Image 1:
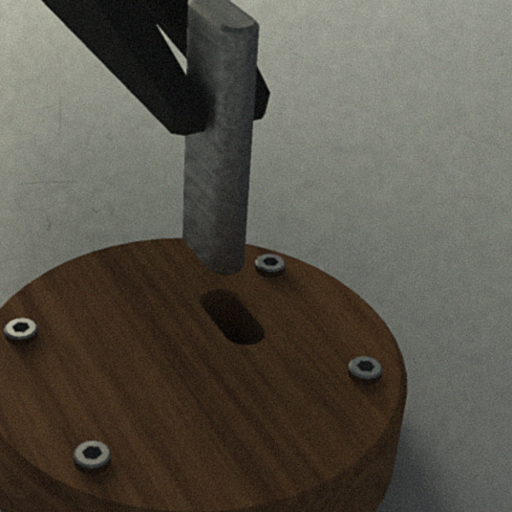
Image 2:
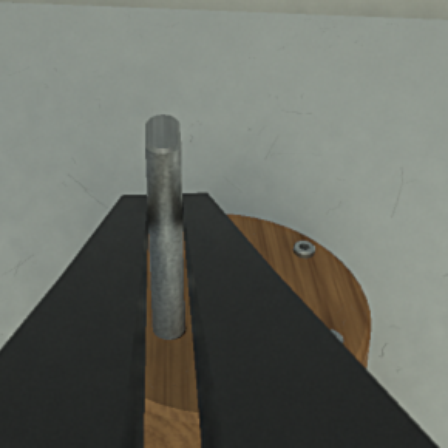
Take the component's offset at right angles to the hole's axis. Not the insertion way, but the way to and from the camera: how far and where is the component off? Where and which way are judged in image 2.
9.6 mm too close to the camera
